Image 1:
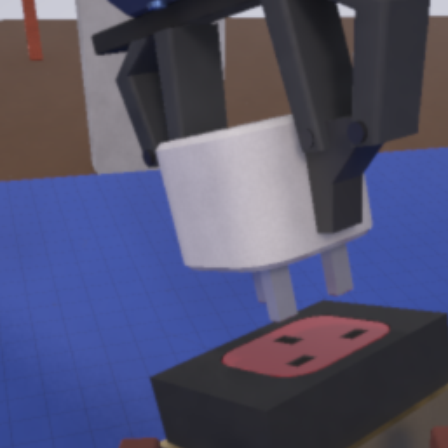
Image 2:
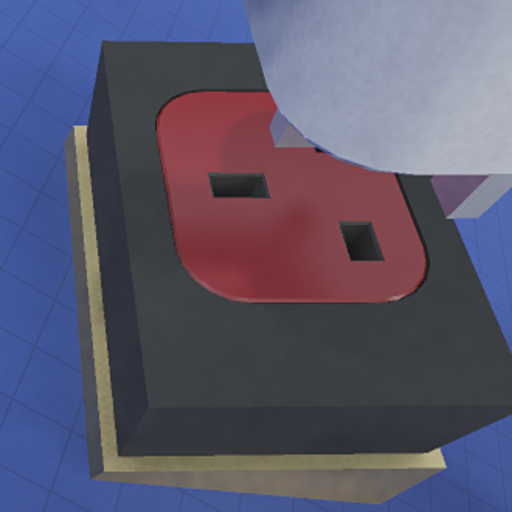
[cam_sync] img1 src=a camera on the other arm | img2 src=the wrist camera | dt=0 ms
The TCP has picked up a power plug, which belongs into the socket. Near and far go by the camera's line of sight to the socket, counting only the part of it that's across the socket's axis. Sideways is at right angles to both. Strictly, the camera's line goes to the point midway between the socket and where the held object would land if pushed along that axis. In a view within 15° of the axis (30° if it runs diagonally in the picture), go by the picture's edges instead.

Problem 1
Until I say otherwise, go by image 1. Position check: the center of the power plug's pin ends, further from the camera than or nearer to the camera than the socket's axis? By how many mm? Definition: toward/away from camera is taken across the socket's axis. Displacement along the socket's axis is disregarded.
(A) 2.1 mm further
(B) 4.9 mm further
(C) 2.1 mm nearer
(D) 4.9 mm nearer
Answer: D

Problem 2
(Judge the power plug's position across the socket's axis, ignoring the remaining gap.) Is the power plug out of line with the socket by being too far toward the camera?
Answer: Yes

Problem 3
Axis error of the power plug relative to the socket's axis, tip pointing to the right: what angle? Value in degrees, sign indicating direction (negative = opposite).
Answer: 1

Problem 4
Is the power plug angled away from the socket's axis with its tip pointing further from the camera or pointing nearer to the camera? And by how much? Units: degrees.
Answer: 1° nearer

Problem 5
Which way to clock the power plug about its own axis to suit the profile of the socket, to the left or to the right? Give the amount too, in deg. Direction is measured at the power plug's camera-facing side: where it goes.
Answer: 0°
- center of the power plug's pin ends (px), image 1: [290, 303]
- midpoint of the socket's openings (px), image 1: [305, 342]
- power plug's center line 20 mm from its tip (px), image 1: [275, 233]
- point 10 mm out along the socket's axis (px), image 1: [299, 310]
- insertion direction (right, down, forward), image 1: [0.18, 0.91, 0.36]
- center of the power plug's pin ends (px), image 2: [354, 138]
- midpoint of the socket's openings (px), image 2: [284, 185]
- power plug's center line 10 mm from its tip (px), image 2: [398, 73]
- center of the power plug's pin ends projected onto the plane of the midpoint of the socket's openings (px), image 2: [305, 209]
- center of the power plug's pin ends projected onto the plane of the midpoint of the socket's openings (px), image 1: [298, 349]

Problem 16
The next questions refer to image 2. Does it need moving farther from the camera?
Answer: Yes.
